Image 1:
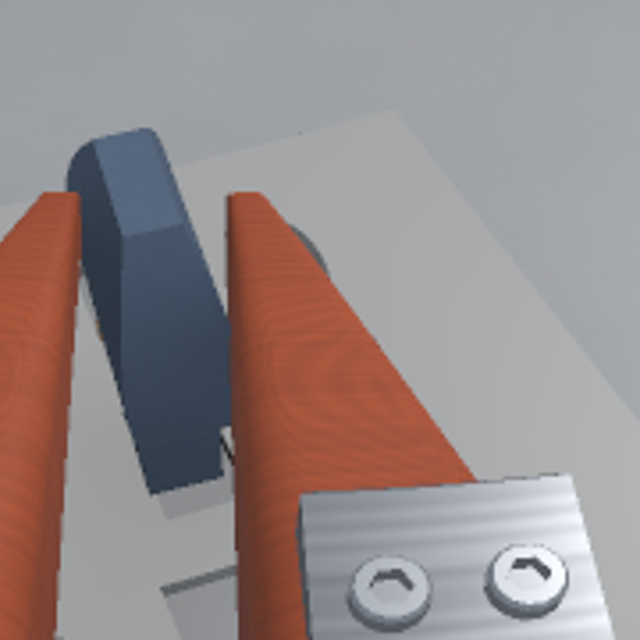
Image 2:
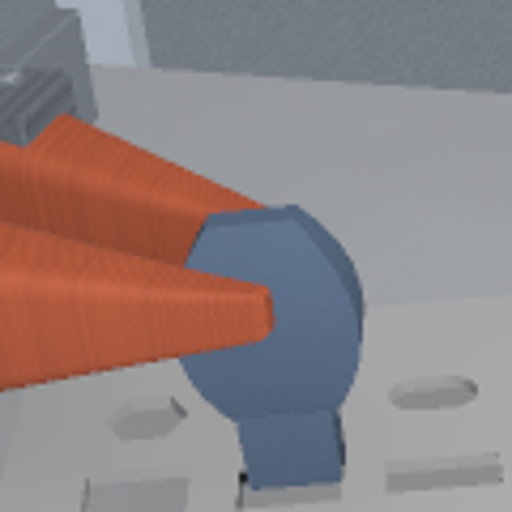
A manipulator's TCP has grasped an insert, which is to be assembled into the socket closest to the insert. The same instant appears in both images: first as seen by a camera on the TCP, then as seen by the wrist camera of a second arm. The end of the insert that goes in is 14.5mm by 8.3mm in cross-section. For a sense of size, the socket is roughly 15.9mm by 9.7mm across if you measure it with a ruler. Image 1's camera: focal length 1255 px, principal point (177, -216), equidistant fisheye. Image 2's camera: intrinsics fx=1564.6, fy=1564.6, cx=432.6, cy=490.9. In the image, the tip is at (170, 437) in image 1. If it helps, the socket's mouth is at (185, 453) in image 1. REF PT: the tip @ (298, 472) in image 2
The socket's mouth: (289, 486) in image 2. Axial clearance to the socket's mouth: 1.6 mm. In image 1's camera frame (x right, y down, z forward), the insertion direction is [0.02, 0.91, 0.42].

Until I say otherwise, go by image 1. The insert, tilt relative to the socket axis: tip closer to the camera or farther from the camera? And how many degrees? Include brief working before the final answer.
If it were straight, the insert would be seen about 35° from end-on
It's seen about 32° from end-on
Its back end leans 35 - 32 = 3° closer to the camera, so its tip points farther from the camera
=> 3° farther
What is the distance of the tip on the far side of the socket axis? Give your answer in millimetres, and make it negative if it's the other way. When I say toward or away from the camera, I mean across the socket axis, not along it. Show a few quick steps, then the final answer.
Image 1: tip at (170, 437), socket at (185, 453)
Image 2: tip at (298, 472), socket at (289, 486)
Let g be the gap along the axis, d the offset away from image 1's camera, and s the offset to the right in image 1
s ≈ -1.6 mm
In image 1 it looks 1.9 mm out along the axis: 0.57 g + 0.82 d + 0.01 s = 1.9
In image 2 it looks 1.9 mm out along the axis: 0.81 g - 0.22 d - 0.55 s = 1.9
Solving: g = 1.6 mm, d = 1.2 mm
=> 1.2
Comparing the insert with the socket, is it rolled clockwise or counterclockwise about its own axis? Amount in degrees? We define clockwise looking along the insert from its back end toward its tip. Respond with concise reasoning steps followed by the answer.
Across its tip, its midline runs from (135, 445) to (204, 428)
Matched to the socket, that would run from (136, 447) to (203, 426)
So it's rolled about 4° clockwise
=> 4° clockwise
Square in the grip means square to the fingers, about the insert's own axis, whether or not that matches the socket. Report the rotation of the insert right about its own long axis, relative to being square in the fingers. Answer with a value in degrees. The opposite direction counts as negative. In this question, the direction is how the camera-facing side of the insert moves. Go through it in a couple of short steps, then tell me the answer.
Across its tip, its midline runs from (135, 445) to (204, 428)
Square in the fingers, that would run from (134, 438) to (205, 436)
So it's rolled about 15° right
=> 15
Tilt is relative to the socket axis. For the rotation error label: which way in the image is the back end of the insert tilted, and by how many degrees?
Left, 3°
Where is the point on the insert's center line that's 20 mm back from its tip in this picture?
(156, 334)
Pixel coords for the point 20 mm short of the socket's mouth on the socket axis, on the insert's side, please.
(181, 343)
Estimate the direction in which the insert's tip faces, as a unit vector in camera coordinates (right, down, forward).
[0.07, 0.88, 0.47]
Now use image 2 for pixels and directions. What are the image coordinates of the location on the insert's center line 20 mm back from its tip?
(277, 359)
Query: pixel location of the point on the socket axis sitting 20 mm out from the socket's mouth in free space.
(273, 377)
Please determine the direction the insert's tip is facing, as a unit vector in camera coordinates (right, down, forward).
[0.11, 0.83, 0.55]
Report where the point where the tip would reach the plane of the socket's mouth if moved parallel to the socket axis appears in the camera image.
(300, 480)
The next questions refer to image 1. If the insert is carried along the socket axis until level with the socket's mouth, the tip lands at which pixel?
(170, 445)
